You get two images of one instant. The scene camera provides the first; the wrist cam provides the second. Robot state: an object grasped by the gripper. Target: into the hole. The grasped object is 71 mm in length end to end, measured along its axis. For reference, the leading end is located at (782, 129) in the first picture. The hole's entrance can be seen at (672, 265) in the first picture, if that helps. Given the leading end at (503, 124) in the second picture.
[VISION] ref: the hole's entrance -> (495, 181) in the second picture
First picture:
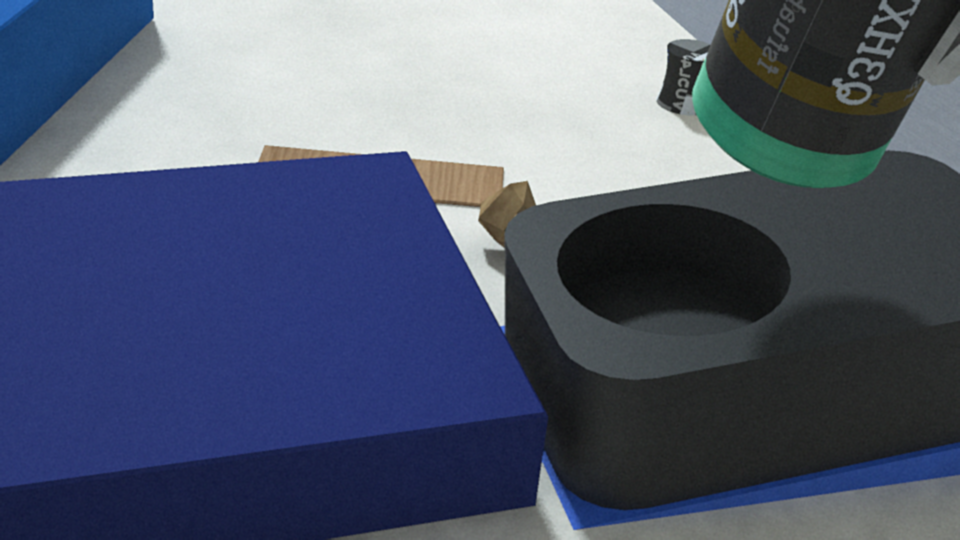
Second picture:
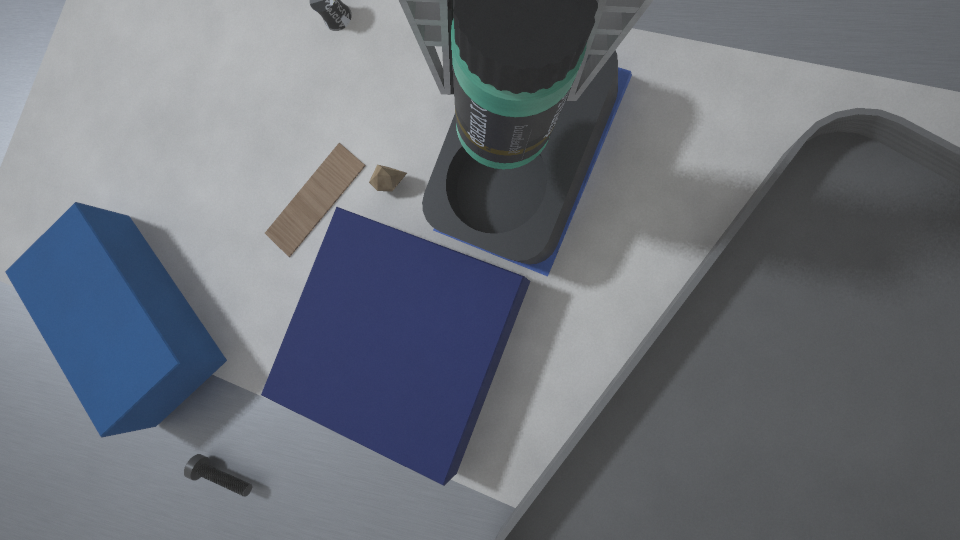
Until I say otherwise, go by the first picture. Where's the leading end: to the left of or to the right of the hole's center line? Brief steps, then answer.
Leading end at (782, 129), hole at (672, 265)
Gap along the axis ≈ 26.5 mm
Pushed straight in, it lands at (764, 259)
Its miss has a component of 90.9 px to the right
Scale that way ≈ 5.67 px/mm
Offset = 90.9 / 5.67 = 16.0 mm
Answer: Right

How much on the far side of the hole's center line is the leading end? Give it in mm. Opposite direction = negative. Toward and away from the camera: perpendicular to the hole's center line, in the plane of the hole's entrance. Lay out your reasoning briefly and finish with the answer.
The first picture: leading end at (782, 129), hole at (672, 265)
The second picture: leading end at (503, 124), hole at (495, 181)
Let g be the gap along the axis, d the offset away from the first picture's camera, and s the offset to the right in the first picture
s ≈ 16.0 mm
In the first picture it looks 24.3 mm out along the axis: 0.83 g + 0.56 d - 0.02 s = 24.3
In the second picture it looks 10.8 mm out along the axis: 0.3 g + 0.95 d - 0.11 s = 10.8
Solving: g = 26.4 mm, d = 4.9 mm
Answer: 4.9

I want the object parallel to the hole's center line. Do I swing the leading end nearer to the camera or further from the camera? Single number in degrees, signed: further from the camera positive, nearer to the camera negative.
-7

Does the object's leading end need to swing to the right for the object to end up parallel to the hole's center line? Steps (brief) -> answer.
Leading end at (782, 129)
20 mm back along its center line: (828, 32)
If it were straight, that would be at (797, 18)
The difference has a component of 32.3 px to the right
At about 6.46 px/mm, that's 32.3 / 6.46 = 5.0 mm
Its back end leans asin(5.0 / 20) = 14° that way, so its leading end points to the left
Answer: Yes
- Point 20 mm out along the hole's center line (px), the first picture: (681, 168)
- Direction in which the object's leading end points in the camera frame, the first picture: [-0.21, 0.69, 0.69]
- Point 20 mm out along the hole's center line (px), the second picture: (482, 170)
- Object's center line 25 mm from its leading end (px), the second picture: (508, 93)
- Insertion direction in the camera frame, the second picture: [0.25, 0.04, 0.97]
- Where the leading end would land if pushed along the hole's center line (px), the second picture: (517, 145)

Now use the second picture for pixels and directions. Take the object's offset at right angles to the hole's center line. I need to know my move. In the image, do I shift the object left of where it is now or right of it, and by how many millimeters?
Left of it, 9.0 mm

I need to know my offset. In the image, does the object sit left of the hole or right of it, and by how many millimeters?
Right of it, 9.0 mm
